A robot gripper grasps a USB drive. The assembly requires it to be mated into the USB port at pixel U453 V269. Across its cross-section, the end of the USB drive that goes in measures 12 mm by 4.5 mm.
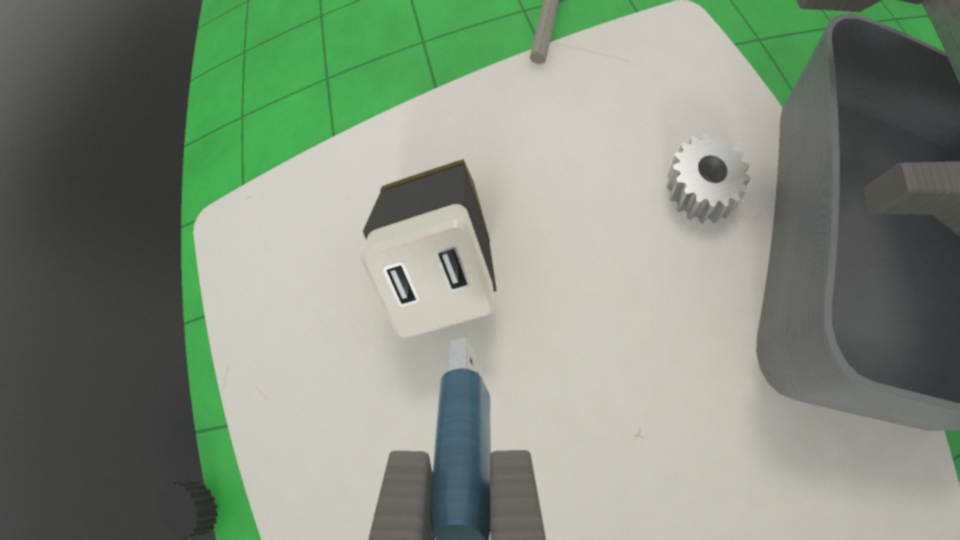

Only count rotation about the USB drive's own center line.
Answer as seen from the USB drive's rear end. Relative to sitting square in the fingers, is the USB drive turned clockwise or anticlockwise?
anticlockwise
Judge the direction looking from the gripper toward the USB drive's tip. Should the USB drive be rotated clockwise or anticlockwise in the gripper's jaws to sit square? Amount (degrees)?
clockwise, 17 degrees
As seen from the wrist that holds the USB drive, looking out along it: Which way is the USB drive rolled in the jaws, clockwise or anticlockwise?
anticlockwise
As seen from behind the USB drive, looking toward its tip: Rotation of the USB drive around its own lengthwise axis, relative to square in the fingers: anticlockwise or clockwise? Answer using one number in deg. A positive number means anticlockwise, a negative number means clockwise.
17
